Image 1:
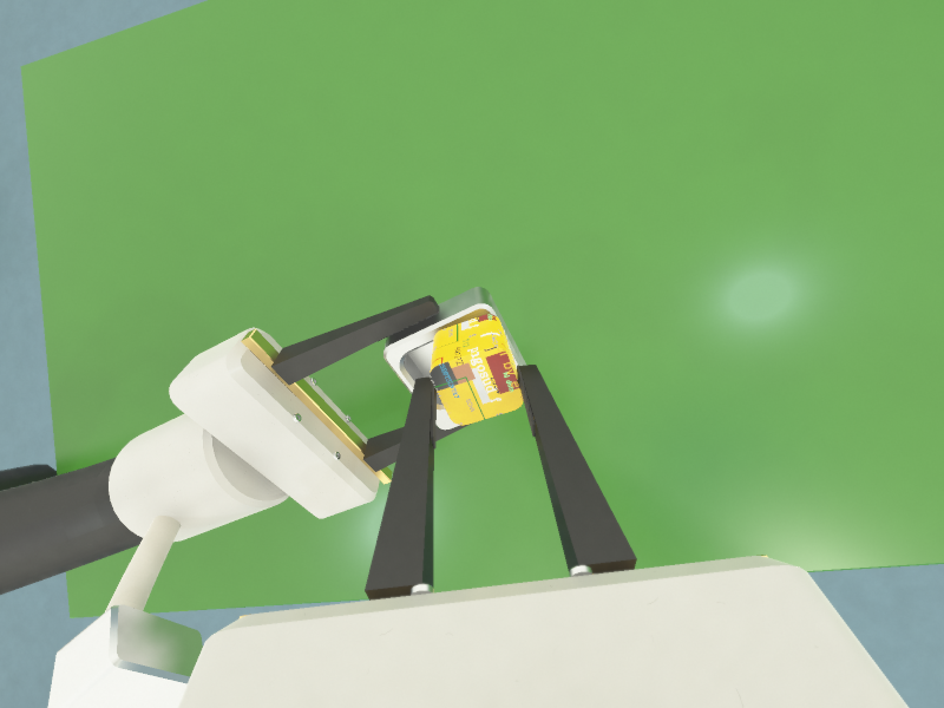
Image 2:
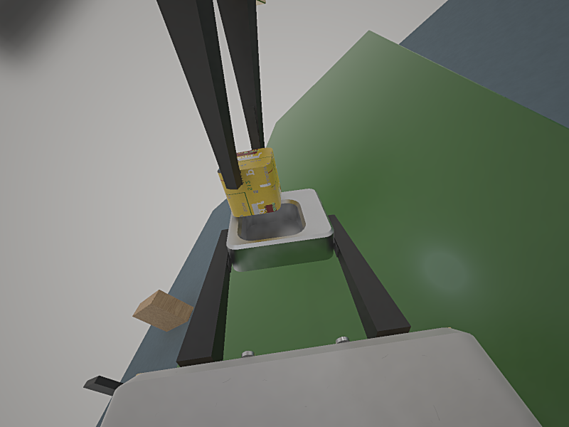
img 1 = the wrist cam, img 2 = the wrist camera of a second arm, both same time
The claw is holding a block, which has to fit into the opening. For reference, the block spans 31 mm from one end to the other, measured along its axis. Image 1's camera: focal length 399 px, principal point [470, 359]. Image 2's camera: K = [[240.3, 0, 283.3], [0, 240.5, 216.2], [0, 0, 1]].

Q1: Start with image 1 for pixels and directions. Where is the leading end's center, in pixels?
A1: [474, 351]

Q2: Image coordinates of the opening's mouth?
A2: [449, 372]

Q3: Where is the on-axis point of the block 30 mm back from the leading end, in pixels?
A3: [477, 386]

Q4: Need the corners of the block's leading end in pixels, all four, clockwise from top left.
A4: [429, 333], [496, 310], [517, 367], [455, 387]

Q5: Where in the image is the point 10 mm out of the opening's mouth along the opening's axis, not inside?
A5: [449, 385]

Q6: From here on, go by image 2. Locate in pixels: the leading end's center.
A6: [258, 201]

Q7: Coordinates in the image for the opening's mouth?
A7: [270, 217]

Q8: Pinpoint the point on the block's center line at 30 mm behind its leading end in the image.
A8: [246, 161]

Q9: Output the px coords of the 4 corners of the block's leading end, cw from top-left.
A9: [239, 193], [281, 187], [280, 211], [231, 218]

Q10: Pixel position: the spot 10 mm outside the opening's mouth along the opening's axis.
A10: [268, 204]

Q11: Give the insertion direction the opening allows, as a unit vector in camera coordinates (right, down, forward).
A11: [0.10, 0.82, 0.56]

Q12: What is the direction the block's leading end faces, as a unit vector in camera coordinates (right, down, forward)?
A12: [0.18, 0.81, 0.56]

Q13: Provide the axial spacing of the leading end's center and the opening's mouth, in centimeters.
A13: 0.3 cm

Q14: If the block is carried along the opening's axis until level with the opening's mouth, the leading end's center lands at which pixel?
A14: [258, 205]

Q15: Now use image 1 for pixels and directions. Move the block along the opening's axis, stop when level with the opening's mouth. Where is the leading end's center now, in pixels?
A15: [474, 347]

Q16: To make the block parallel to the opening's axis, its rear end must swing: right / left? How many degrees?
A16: right, 2°

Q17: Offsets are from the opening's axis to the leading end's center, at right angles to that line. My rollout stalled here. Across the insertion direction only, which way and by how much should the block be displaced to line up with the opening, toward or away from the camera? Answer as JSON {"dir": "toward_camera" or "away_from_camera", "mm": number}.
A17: {"dir": "away_from_camera", "mm": 14}

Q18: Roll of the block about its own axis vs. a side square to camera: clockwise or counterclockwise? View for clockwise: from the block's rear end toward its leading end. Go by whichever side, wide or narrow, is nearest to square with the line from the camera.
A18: counterclockwise

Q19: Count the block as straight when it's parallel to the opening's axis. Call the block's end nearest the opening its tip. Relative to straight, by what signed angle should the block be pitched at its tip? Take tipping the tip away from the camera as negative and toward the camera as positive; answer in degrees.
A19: +4°

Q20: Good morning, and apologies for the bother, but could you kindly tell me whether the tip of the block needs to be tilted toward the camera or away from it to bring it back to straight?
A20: Toward

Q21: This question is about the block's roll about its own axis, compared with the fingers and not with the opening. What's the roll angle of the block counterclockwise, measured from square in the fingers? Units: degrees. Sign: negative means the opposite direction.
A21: 14

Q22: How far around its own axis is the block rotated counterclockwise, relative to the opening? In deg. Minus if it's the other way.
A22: -6

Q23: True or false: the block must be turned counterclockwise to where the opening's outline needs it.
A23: True

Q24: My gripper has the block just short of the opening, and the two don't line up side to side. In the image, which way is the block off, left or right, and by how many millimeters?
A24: Right, 13 mm

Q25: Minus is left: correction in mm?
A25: -13 mm
